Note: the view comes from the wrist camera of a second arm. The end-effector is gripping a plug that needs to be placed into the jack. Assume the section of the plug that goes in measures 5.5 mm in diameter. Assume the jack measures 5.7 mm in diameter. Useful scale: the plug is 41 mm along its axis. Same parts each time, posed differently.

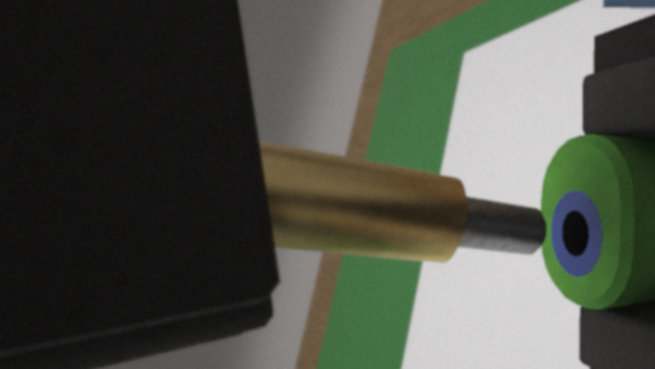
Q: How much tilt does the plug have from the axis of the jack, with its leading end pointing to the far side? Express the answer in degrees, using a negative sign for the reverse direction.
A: -1
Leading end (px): (537, 232)

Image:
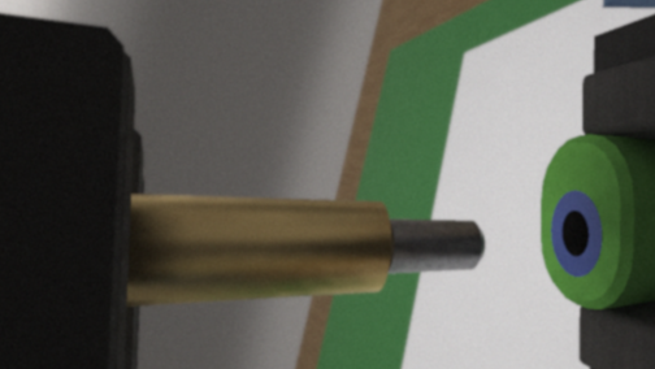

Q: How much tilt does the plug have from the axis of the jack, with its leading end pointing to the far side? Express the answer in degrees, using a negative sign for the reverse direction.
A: 0
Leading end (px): (477, 244)

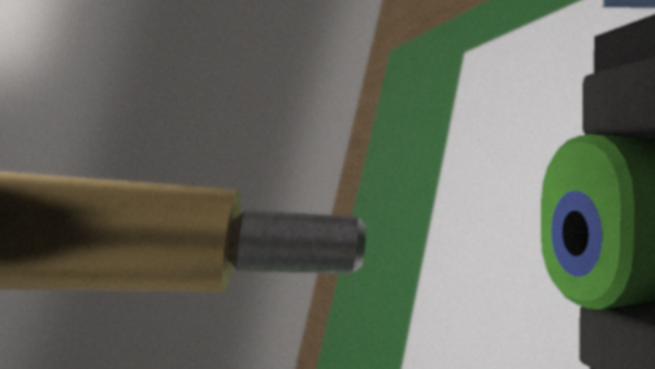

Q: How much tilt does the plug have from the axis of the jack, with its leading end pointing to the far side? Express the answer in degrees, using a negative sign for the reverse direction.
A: -10
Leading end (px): (363, 245)

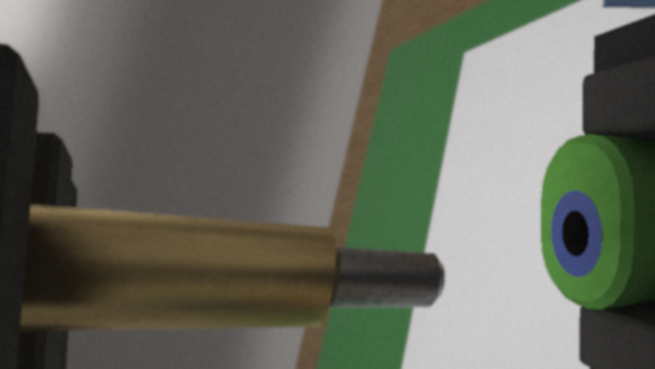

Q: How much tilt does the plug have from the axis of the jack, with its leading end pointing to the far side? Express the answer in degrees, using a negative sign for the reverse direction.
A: -1
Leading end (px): (438, 280)
